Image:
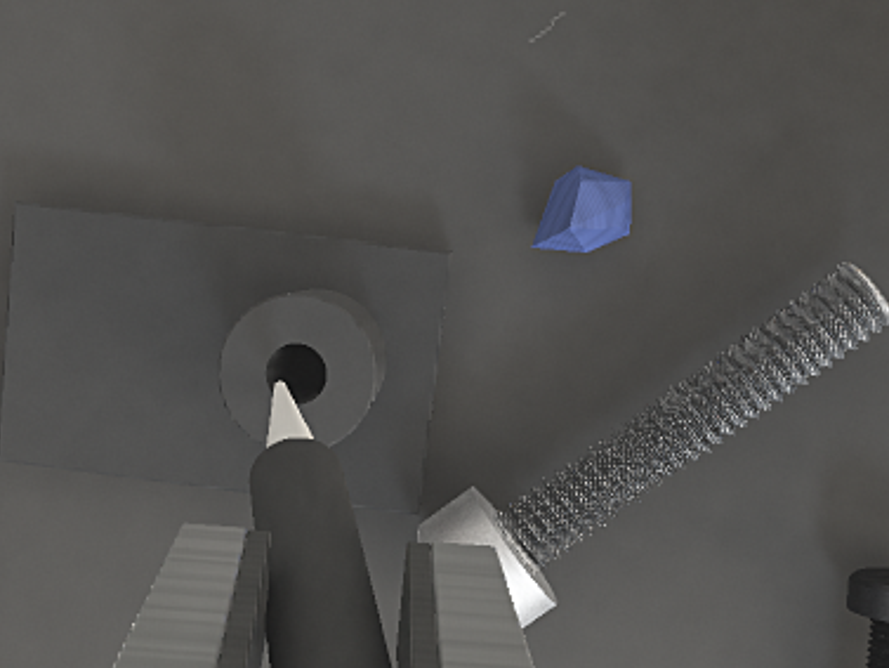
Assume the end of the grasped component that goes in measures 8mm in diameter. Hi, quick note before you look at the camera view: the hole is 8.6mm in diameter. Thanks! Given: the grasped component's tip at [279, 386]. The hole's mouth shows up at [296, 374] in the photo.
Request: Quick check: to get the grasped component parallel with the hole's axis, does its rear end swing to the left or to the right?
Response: Left
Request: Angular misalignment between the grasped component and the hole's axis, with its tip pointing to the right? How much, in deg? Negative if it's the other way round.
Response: -11
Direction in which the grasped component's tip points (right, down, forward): [-0.12, -0.46, 0.88]
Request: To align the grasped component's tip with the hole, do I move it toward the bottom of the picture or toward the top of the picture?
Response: Up
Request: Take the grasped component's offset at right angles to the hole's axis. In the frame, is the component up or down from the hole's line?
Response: It's down from the line in the frame.
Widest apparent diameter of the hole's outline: 62 px
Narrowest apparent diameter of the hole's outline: 60 px
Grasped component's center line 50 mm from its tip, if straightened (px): [214, 433]
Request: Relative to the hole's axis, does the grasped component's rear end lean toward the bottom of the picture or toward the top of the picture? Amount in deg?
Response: Down, 19 degrees
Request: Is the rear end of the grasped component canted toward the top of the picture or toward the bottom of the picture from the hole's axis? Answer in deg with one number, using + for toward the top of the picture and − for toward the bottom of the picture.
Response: -19
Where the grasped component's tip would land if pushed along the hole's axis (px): [280, 386]
